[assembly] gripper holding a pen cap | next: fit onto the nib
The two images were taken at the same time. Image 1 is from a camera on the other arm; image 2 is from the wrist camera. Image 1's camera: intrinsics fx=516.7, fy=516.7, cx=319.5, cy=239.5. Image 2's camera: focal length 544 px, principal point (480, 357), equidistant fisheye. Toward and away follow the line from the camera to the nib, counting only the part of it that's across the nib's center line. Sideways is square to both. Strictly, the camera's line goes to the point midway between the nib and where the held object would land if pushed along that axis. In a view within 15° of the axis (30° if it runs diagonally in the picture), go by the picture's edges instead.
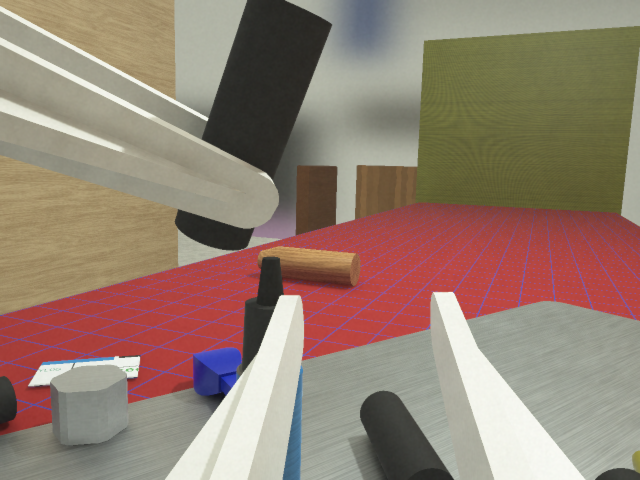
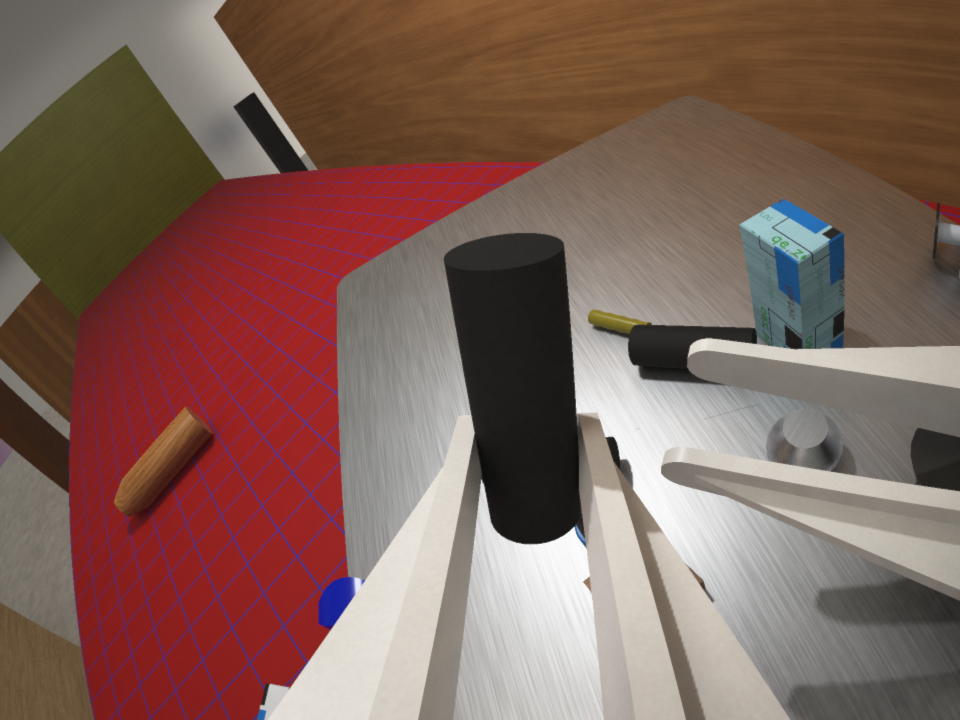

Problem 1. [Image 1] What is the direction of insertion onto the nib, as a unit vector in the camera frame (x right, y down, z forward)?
[-0.03, 0.99, 0.15]
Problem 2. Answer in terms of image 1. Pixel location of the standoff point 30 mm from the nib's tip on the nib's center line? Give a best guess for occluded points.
(272, 132)
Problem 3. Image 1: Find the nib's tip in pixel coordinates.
(271, 258)
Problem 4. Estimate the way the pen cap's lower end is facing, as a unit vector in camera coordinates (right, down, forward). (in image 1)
[-0.38, 0.88, 0.30]
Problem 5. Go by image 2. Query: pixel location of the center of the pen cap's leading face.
(535, 512)
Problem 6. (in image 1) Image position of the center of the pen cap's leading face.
(212, 232)
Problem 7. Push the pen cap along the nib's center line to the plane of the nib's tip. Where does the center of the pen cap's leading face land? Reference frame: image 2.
(544, 523)
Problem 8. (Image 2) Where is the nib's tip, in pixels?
(571, 465)
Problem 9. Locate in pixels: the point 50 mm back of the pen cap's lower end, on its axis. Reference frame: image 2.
(507, 277)
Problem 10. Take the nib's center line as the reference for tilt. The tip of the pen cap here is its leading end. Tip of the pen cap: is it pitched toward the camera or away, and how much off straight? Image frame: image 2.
Toward, 7.6°
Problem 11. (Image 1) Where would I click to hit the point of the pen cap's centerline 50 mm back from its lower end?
(284, 28)
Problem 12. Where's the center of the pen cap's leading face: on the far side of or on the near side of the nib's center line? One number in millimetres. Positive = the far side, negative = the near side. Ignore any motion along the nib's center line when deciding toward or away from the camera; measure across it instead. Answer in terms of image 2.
-9
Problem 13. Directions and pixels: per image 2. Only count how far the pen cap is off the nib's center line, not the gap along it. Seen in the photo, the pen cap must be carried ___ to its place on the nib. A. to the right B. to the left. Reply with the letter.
A
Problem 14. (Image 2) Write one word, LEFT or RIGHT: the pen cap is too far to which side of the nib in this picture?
LEFT
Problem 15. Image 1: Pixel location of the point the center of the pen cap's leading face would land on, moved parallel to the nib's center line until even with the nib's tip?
(212, 255)
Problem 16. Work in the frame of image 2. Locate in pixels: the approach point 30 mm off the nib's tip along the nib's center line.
(519, 380)
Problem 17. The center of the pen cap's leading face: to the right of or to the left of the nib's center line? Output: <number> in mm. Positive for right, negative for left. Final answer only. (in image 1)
-14
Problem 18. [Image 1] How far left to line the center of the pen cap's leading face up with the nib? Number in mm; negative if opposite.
-14
